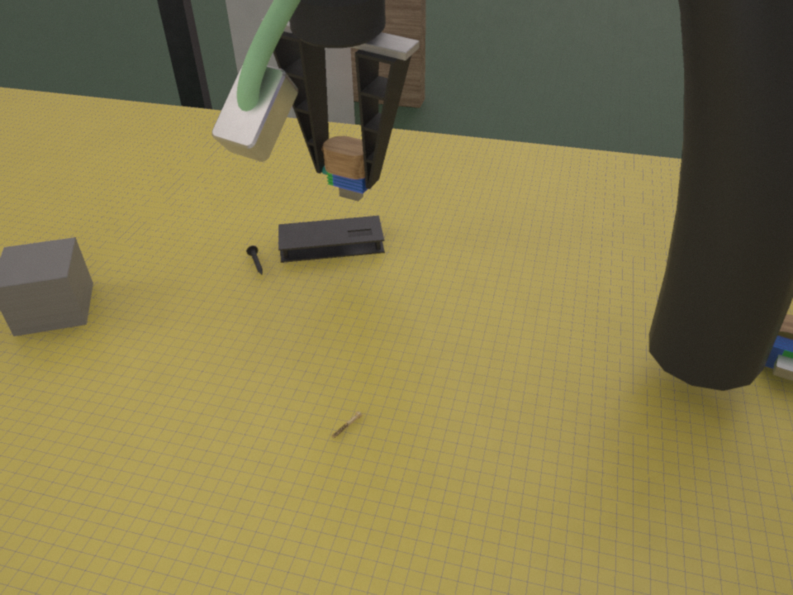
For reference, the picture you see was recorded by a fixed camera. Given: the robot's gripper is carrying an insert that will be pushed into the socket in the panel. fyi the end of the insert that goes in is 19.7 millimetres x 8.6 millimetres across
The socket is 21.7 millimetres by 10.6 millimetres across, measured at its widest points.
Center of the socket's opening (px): [359, 232]
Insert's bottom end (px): [351, 196]
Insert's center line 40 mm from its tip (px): [348, 155]
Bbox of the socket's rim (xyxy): [347, 228, 372, 237]
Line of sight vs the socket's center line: 56 deg
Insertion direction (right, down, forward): [0.02, 0.77, 0.64]
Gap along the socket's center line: 36.6 mm
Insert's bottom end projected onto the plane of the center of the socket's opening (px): [353, 231]
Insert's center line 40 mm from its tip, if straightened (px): [348, 155]
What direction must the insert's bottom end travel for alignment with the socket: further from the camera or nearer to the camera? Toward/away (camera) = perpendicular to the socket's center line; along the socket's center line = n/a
Nearer
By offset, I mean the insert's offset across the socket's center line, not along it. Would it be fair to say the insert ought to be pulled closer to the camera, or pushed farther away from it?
pulled
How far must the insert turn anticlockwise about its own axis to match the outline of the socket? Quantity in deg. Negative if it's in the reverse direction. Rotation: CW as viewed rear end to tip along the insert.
35
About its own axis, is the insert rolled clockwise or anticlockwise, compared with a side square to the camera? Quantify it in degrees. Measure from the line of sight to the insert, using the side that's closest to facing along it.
Clockwise, 33 deg
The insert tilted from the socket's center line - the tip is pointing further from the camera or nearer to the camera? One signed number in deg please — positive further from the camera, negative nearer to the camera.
0
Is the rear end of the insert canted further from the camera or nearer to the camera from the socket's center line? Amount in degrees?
0 deg
